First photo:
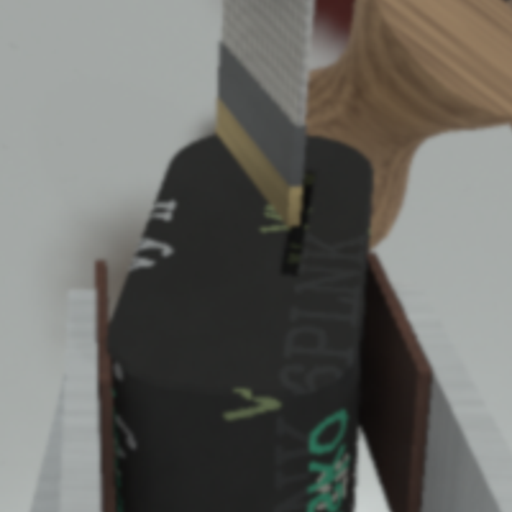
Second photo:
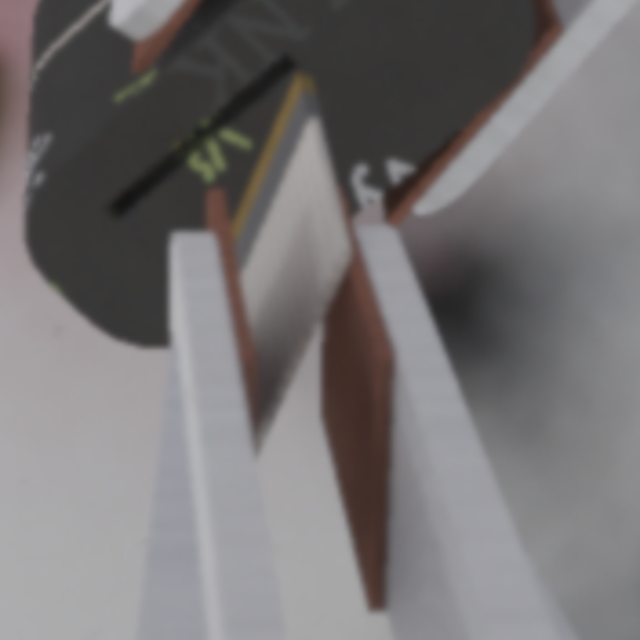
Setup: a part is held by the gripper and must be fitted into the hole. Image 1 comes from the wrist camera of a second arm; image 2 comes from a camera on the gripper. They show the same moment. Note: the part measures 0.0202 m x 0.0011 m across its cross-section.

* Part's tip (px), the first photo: (254, 175)
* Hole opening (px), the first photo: (298, 218)
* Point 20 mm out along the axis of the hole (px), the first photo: (303, 31)
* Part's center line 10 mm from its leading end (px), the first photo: (260, 80)
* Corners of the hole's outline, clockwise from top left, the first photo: (299, 170), (315, 171), (297, 274), (279, 273)
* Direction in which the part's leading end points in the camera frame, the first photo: [0.02, 0.87, 0.49]
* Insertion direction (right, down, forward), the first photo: [0.07, 0.87, 0.49]
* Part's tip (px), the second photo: (258, 182)
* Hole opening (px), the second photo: (200, 139)
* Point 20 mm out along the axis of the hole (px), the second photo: (217, 240)
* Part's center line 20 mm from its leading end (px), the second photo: (274, 286)
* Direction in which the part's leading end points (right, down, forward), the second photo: [0.06, -0.37, 0.93]
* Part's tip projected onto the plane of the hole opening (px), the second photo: (252, 154)
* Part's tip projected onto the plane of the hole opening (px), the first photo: (254, 227)

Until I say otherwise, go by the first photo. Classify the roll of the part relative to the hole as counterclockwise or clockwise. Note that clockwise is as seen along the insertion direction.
Counterclockwise

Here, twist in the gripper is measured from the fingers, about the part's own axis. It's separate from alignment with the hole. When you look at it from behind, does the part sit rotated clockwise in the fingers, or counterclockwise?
clockwise

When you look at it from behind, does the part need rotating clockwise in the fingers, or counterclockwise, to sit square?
counterclockwise

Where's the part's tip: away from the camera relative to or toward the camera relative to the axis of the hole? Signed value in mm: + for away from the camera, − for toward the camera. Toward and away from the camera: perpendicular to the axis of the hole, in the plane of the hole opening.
-1.8

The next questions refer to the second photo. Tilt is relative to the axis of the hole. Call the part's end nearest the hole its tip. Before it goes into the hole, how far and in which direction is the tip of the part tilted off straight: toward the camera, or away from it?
2° away from the camera
